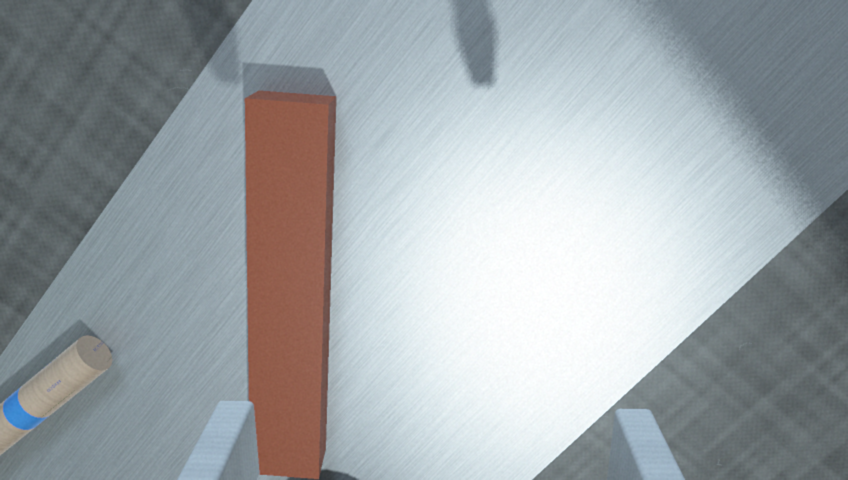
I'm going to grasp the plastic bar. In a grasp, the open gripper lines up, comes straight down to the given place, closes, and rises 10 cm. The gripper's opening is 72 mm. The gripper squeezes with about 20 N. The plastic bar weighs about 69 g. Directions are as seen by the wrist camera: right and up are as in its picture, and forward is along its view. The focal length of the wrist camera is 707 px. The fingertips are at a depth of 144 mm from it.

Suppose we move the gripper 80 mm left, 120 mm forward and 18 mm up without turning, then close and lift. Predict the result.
A finger hits the plastic bar on the way in.

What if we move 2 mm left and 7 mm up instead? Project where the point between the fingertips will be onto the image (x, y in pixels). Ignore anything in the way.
(425, 408)

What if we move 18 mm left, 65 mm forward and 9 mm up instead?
(368, 347)

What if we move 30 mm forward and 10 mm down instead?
(431, 448)

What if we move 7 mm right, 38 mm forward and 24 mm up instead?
(459, 305)
